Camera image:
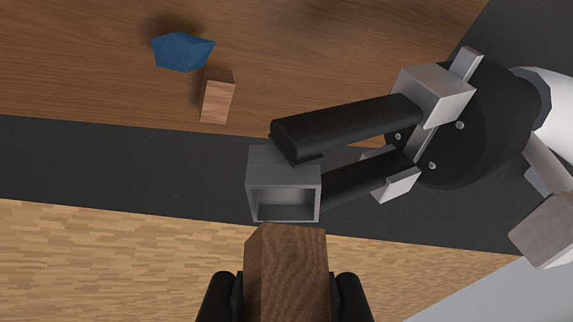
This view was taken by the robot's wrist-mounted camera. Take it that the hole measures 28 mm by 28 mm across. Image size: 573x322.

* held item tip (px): (282, 234)
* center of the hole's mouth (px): (284, 205)
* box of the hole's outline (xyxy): [250, 188, 315, 220]
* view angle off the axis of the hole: 59 deg
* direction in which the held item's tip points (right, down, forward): [-0.02, -0.85, 0.53]
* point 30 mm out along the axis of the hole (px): (282, 270)
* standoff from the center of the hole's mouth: 15.5 mm
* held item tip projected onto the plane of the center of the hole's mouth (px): (283, 203)
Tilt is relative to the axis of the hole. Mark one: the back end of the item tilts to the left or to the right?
right
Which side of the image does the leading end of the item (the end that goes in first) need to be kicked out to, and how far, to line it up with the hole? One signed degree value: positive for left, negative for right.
-3°
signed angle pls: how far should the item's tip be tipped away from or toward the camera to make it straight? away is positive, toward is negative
+7°
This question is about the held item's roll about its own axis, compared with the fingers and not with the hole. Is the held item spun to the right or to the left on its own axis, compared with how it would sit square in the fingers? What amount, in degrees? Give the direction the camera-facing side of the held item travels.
21 deg right
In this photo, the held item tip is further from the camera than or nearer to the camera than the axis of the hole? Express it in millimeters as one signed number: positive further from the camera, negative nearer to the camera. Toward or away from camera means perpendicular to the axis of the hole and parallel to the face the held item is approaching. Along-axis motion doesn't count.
-2.0
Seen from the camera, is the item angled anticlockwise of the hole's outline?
No
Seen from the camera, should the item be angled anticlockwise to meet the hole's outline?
Yes
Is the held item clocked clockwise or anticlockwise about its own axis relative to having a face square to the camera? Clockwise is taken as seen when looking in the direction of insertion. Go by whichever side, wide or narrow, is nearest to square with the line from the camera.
clockwise
